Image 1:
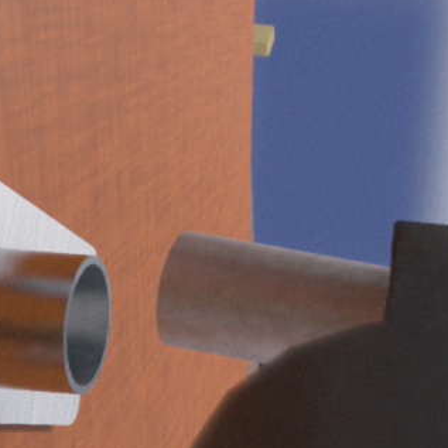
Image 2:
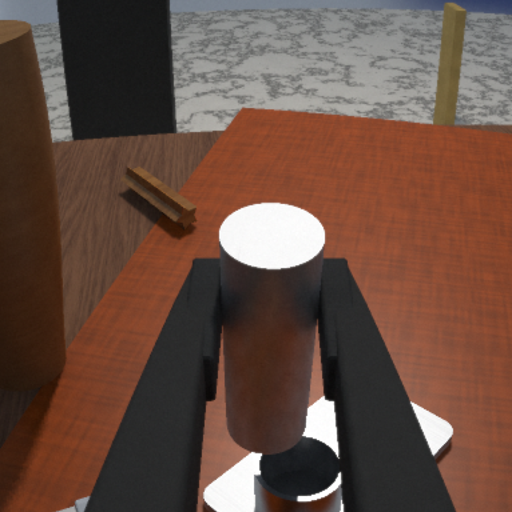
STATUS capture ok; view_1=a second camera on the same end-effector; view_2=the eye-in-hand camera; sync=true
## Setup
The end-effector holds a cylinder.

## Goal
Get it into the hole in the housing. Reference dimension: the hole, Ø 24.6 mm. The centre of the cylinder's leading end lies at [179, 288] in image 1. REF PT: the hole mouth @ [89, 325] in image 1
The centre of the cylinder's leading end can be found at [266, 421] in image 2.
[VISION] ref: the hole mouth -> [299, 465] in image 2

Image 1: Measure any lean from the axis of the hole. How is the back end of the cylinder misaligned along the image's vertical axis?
Tilted down

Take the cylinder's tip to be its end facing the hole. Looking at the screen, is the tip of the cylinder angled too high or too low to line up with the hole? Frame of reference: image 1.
Too high

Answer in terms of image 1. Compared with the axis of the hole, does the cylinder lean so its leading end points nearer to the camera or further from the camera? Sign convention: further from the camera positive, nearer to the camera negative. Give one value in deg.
6

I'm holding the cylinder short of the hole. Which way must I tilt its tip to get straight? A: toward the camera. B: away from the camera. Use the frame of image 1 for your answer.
A

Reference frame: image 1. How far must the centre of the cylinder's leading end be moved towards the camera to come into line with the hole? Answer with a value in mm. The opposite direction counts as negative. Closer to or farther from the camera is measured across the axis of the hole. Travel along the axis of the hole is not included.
-5.0

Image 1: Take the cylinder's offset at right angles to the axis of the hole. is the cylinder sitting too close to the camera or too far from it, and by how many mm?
too close to the camera, 5.0 mm
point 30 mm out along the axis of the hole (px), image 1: [240, 337]
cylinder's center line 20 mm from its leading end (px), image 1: [278, 306]
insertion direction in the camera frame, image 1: [-0.99, -0.08, -0.06]
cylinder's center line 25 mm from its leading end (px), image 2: [268, 364]
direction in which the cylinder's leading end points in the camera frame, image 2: [-0.02, 0.74, 0.68]
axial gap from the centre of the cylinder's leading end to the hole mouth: 18.1 mm
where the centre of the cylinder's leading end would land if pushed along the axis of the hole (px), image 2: [266, 462]
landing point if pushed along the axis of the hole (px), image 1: [84, 280]
